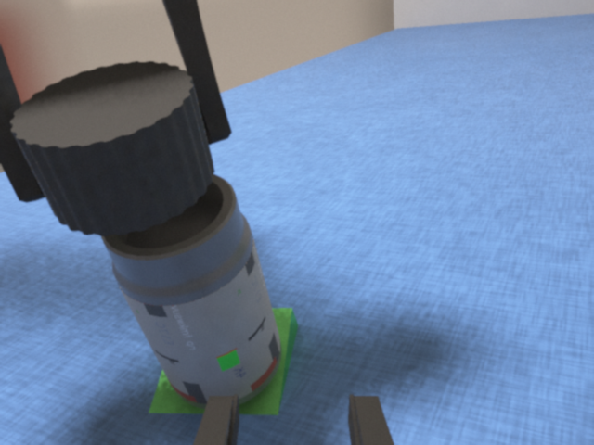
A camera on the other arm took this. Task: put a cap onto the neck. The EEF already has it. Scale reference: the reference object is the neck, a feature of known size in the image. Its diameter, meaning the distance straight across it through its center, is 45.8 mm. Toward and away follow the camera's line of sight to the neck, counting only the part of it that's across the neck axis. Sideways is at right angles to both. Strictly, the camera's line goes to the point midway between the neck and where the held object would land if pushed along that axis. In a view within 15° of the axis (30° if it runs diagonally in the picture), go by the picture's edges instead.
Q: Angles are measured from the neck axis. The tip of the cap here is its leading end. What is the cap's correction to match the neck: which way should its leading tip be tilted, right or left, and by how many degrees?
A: Right, 2 degrees
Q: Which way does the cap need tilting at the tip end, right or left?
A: Right
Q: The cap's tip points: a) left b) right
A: a
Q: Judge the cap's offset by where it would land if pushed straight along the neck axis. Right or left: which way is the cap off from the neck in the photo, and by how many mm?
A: Left, 6.5 mm
